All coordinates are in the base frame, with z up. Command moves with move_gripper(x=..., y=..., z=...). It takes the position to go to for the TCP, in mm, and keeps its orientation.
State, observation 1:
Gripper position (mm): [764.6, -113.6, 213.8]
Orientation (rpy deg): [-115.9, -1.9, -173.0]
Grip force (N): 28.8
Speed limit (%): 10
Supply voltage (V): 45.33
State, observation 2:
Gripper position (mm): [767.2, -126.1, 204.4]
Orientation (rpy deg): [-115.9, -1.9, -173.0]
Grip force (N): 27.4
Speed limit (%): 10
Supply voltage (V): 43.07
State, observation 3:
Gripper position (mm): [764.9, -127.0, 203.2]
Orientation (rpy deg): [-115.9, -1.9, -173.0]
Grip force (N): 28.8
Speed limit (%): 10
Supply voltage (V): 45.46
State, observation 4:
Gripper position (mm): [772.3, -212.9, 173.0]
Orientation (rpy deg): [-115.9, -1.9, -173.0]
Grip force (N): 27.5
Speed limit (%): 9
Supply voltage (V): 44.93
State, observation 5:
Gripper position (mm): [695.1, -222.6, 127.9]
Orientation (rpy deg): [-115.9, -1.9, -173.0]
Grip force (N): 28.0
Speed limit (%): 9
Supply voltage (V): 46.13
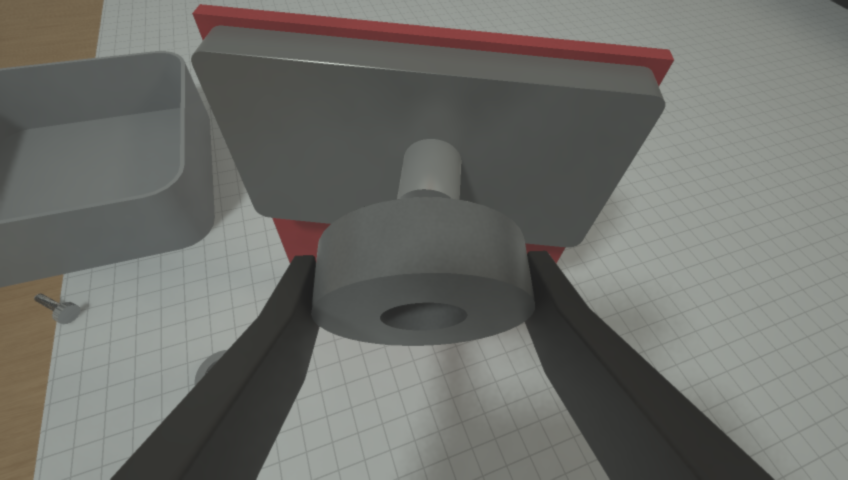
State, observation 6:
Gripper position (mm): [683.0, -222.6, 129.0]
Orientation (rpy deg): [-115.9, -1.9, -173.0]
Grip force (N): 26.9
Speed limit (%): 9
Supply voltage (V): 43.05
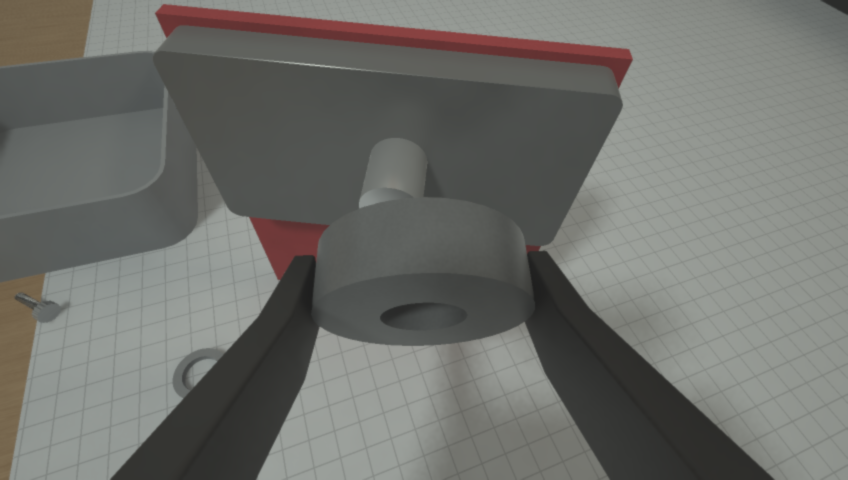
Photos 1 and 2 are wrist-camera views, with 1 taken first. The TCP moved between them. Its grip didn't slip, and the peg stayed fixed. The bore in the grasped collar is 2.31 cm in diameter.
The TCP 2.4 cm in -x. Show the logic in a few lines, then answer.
Now at [683.0, -222.6, 129.0]
Move by [-24.0, 0.0, 0.0]
x: 683.0 - 24.0 = 659.0
y: -222.6 + 0.0 = -222.6
z: 129.0 + 0.0 = 129.0
Answer: move_gripper(x=659.0, y=-222.6, z=129.0)
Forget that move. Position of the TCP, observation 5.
[695.1, -222.6, 127.9]
